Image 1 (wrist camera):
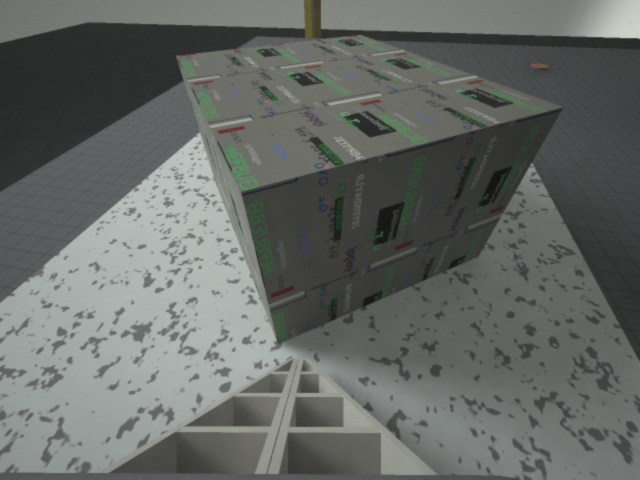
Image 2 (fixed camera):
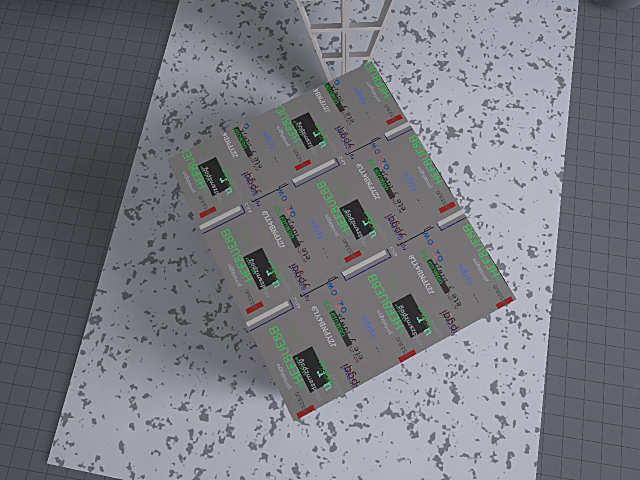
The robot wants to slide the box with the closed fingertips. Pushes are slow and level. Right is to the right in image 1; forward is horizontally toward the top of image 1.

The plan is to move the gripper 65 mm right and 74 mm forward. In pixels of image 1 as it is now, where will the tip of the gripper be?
[414, 240]

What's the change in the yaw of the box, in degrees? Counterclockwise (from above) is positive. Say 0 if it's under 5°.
15
